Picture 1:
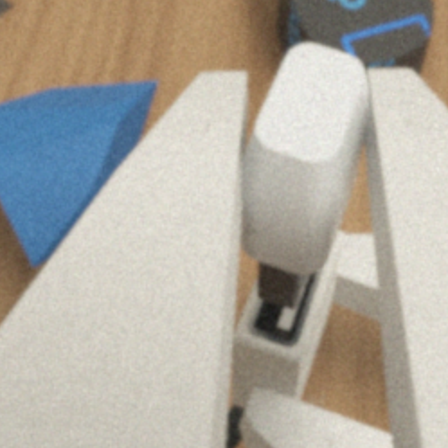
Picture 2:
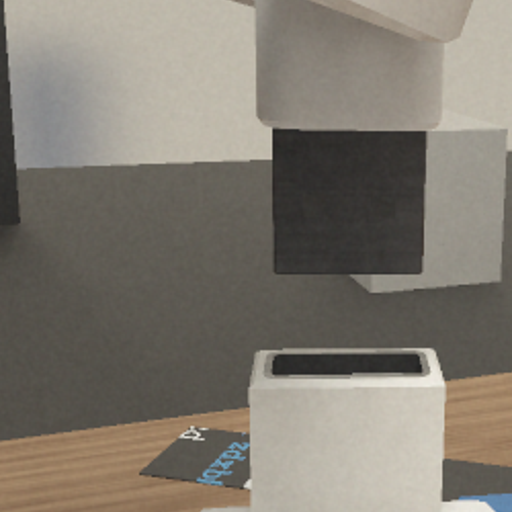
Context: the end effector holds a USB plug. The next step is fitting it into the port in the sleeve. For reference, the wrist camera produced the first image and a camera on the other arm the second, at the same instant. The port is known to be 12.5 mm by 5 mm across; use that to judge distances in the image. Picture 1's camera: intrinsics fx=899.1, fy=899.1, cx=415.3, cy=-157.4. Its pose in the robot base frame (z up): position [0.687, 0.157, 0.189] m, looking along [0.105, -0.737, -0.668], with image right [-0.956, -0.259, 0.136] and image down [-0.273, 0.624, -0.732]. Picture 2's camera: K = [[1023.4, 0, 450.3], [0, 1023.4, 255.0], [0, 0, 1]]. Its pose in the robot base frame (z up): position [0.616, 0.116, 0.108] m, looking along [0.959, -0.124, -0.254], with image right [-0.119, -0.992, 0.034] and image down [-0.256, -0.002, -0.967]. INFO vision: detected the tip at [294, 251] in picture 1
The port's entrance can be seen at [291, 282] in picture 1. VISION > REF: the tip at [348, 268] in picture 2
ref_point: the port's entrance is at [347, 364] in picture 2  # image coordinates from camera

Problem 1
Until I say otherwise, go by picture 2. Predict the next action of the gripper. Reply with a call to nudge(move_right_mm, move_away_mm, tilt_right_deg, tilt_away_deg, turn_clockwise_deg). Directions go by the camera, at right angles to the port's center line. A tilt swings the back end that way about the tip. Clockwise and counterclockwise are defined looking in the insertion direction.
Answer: nudge(0.0, 0.0, 0, 0, 0)
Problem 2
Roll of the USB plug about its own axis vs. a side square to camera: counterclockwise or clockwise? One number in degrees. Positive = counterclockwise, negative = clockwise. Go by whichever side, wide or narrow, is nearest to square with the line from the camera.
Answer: 1
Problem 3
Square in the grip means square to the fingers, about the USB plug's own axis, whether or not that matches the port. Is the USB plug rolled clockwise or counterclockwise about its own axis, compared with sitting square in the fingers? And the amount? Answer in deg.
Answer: clockwise, 20°
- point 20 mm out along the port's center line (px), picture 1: [300, 204]
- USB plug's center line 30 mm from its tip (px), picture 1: [310, 111]
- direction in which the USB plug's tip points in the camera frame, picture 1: [-0.14, 0.73, 0.67]
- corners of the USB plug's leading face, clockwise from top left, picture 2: [275, 260], [418, 260], [423, 275], [273, 275]
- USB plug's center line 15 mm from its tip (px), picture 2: [349, 84]
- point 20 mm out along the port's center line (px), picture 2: [349, 128]
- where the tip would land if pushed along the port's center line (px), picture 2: [347, 364]
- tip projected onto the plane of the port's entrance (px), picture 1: [291, 282]
